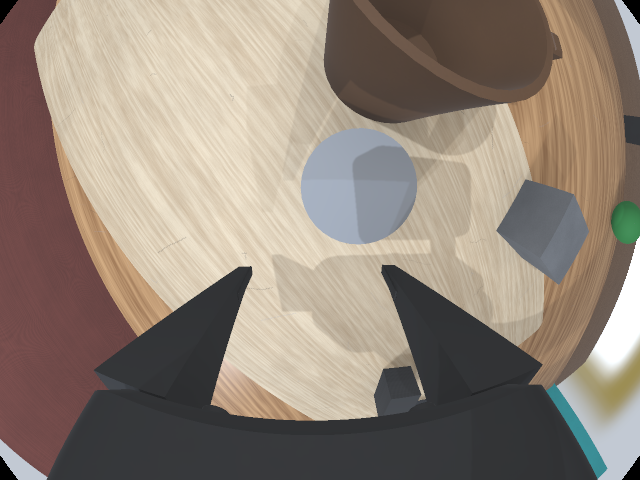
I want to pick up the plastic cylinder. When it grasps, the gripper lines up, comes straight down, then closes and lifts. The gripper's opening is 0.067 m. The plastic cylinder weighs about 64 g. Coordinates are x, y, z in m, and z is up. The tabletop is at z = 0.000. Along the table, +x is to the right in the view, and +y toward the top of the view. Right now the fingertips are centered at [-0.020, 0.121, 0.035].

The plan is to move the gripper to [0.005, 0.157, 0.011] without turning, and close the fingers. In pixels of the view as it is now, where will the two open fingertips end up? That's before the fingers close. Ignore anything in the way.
[301, 190] and [416, 192]

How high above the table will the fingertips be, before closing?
0.011 m

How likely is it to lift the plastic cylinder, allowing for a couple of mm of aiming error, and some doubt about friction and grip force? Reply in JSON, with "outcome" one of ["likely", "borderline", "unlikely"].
{"outcome": "borderline"}
